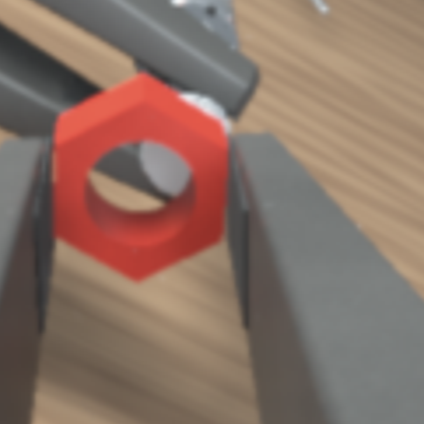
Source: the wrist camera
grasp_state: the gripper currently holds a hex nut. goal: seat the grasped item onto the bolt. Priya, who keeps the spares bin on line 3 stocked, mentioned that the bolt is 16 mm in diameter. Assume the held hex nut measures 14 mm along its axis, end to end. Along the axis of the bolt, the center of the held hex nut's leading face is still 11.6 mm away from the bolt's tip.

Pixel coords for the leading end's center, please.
(139, 161)

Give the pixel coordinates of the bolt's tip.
(185, 157)

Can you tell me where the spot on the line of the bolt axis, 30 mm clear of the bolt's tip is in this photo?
(186, 232)

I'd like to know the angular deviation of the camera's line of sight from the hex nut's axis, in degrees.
21 degrees

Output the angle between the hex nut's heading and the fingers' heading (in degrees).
0 degrees

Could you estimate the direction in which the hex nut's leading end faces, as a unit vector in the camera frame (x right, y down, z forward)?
[-0.02, -0.32, 0.95]

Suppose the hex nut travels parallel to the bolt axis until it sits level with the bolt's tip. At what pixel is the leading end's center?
(141, 136)

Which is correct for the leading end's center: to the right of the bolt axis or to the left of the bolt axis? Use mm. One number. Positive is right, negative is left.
-8

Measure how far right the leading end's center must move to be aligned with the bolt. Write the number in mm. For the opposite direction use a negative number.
8

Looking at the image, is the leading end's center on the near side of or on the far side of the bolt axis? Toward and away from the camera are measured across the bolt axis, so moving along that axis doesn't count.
near side

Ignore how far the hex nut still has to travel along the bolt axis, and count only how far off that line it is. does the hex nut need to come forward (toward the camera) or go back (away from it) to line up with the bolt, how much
back, 3 mm
